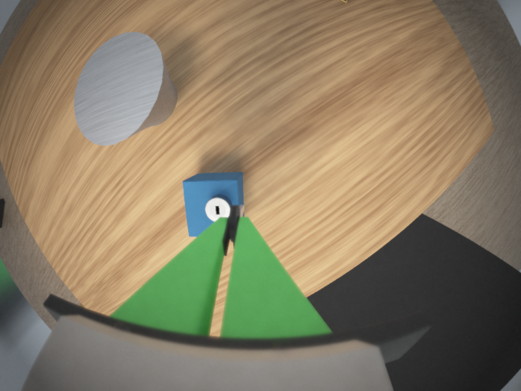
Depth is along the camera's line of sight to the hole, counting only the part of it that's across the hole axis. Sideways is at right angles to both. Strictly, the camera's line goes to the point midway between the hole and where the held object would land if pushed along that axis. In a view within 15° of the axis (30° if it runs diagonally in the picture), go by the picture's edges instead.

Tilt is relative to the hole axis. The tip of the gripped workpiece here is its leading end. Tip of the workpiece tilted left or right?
Right
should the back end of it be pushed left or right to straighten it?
right
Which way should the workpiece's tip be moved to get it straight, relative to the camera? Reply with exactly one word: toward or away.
toward
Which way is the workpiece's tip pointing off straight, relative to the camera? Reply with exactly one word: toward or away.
away
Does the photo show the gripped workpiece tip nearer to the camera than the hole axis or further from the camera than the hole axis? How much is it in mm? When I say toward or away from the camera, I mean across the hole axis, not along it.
Nearer, 12.2 mm
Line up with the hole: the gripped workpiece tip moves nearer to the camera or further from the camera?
Further
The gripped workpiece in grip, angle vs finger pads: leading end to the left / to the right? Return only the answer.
Right
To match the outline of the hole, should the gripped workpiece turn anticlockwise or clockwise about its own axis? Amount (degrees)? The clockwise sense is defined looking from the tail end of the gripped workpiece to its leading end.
Unclear from this view: probably between 9° clockwise and 22° anticlockwise. I'd look again from closer, or from another side.
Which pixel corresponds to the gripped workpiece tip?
[242, 208]
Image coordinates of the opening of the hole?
[217, 210]
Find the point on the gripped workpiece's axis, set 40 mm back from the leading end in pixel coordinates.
[233, 227]
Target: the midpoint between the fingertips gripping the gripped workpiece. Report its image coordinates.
[234, 223]
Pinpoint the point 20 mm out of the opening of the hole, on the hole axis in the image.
[211, 220]
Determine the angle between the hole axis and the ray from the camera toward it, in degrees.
21°
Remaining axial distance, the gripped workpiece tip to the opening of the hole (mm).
8.7 mm
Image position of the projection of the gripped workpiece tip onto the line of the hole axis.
[215, 214]
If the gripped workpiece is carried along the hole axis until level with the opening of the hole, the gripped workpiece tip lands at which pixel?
[243, 204]
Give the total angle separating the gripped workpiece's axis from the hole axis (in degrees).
4°
